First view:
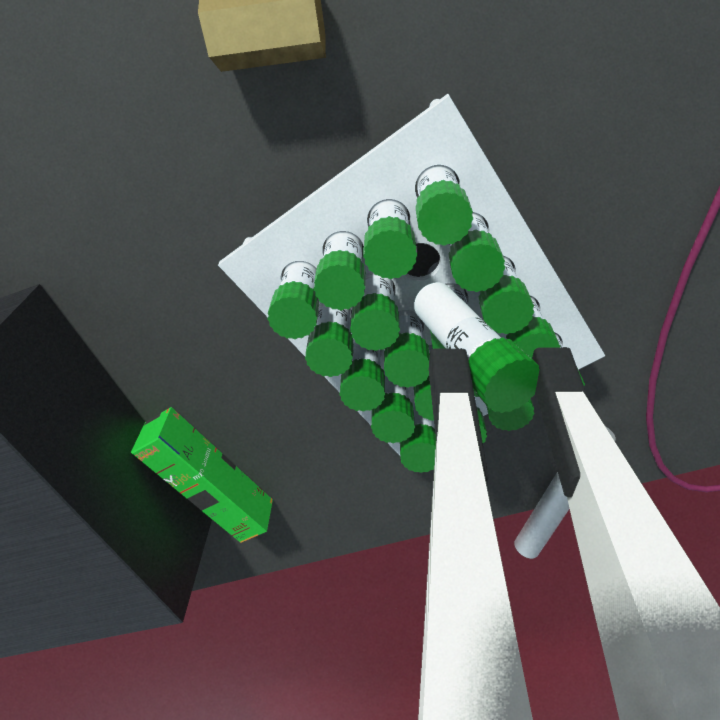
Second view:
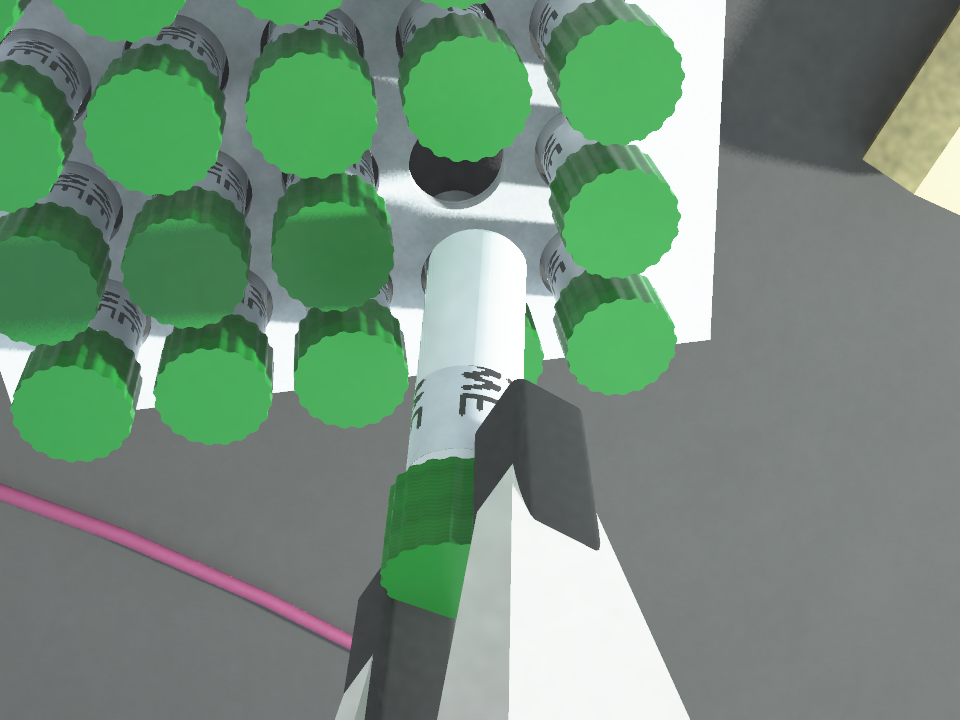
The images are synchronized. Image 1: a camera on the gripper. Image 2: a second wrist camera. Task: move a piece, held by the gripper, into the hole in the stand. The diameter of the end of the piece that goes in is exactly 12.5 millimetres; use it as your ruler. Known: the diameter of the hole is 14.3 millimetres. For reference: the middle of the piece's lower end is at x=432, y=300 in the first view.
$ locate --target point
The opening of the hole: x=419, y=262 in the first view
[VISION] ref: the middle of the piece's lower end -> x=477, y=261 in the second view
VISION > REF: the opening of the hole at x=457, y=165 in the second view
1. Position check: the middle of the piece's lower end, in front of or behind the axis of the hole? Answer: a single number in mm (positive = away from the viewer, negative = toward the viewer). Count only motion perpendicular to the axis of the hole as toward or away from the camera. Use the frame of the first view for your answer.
-0.6
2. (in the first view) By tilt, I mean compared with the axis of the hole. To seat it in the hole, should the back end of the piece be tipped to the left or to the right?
left
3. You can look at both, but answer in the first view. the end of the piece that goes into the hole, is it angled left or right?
left
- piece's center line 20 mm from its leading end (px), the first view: x=462, y=332
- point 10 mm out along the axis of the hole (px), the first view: x=421, y=275
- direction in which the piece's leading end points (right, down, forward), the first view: [-0.32, -0.53, 0.78]
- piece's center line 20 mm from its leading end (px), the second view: x=469, y=381
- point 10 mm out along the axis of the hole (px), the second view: x=464, y=191
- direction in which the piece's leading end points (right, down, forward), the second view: [0.05, -0.76, 0.65]
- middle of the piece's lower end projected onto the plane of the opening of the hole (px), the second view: x=455, y=179
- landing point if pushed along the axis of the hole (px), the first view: x=425, y=259
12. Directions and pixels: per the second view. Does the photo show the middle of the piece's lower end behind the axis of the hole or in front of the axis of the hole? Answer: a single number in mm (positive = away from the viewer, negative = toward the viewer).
2.1
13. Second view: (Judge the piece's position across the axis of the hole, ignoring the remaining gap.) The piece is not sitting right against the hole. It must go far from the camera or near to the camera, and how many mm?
Near to the camera, by 2.1 mm.
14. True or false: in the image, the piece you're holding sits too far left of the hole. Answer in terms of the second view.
True
